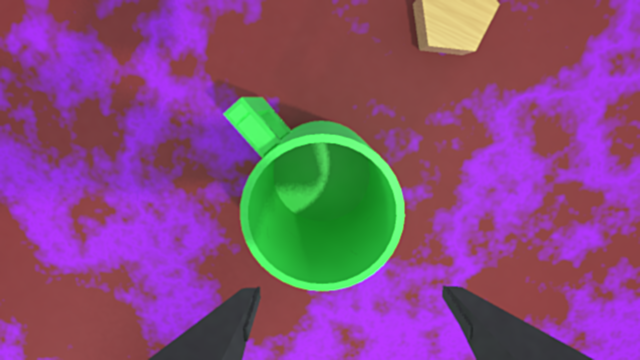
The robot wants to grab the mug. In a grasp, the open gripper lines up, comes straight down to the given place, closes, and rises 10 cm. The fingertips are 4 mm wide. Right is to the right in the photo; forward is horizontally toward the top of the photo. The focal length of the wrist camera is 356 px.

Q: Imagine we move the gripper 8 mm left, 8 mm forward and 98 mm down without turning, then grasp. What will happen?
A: A finger hits the mug on the way in.

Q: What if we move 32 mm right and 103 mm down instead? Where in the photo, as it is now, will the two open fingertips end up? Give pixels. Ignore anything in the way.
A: (339, 205) and (438, 204)

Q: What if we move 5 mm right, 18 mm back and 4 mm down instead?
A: (277, 329) and (446, 328)

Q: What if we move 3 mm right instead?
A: (269, 292) and (450, 290)

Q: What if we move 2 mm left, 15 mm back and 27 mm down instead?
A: (268, 291) and (414, 290)

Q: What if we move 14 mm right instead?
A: (301, 291) and (482, 290)

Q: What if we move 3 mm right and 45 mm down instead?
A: (283, 241) and (417, 240)

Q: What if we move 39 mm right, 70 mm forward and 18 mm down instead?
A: (374, 81) and (552, 80)

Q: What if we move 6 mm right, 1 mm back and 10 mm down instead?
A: (281, 280) and (448, 279)
